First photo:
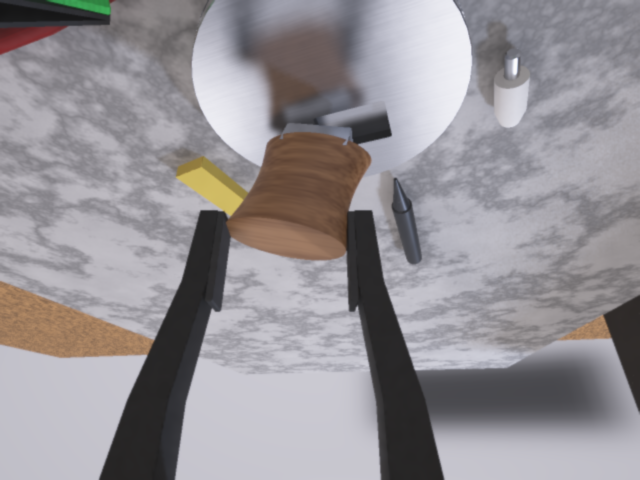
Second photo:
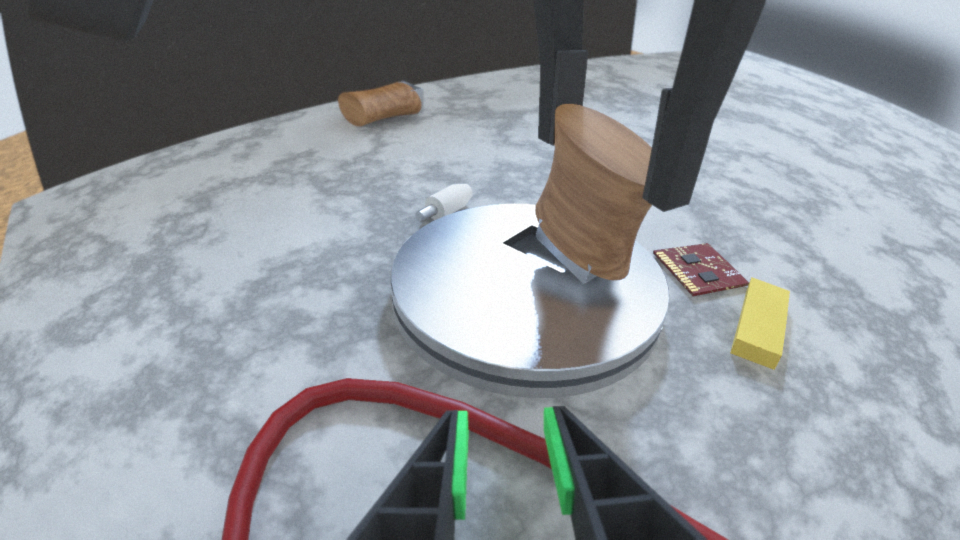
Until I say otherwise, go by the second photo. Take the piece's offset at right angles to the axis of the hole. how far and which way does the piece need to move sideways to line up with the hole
11.7 mm left

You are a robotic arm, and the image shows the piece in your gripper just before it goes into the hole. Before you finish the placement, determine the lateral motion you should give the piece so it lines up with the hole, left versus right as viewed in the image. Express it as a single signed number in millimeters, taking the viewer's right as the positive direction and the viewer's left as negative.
-11.7 mm

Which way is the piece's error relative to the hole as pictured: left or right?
Right

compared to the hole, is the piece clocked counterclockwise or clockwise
clockwise

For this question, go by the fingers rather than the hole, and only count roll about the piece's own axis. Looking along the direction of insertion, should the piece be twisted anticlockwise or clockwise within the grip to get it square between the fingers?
clockwise

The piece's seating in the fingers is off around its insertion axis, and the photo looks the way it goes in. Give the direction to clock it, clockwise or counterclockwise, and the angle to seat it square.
clockwise, 7°

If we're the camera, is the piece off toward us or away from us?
toward us

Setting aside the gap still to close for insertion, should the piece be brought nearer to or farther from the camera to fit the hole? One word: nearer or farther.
farther

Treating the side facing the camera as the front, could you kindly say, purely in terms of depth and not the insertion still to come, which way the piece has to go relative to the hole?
Toward the back

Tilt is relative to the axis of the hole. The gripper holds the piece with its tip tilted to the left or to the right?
The tip is tilted to the left.

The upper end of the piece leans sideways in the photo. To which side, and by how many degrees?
Right, 6°

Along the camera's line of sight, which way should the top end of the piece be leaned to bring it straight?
Away from the camera

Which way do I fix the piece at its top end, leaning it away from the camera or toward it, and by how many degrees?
Away from the camera, 16°

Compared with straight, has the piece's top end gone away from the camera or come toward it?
Toward
